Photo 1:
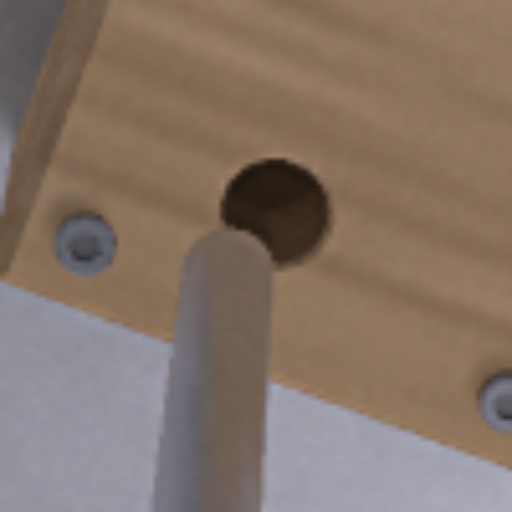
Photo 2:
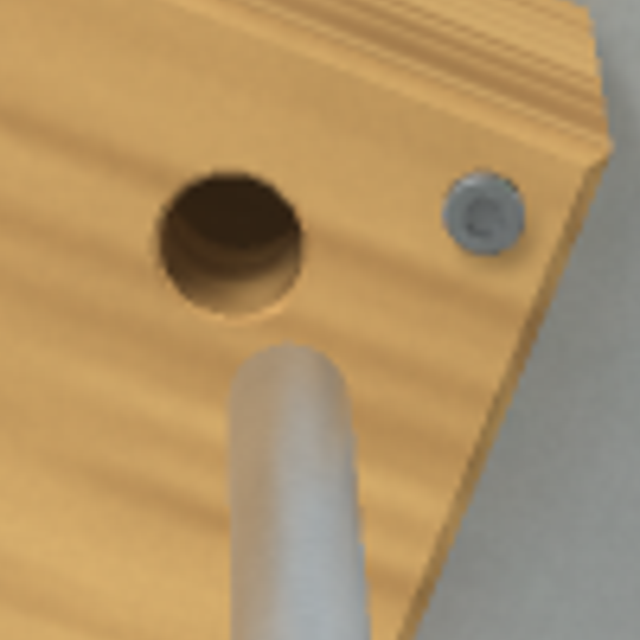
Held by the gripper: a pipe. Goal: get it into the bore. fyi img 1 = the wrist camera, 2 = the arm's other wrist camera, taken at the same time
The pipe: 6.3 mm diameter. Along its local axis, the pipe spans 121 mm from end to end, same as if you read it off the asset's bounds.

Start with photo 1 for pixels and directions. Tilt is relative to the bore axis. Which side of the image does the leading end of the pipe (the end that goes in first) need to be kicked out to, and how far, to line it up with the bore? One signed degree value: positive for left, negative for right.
2°

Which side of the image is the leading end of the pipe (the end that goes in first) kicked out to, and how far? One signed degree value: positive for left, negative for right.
-2°

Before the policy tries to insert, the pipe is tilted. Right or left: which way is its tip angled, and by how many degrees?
Right, 2 degrees

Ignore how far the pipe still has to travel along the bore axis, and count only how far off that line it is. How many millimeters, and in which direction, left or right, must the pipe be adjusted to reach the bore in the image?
3.5 mm, right

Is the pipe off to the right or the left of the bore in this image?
The left

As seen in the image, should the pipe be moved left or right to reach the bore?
Right

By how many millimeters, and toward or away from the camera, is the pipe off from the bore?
2.4 mm toward the camera.

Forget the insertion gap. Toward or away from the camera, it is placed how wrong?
Too much toward the camera
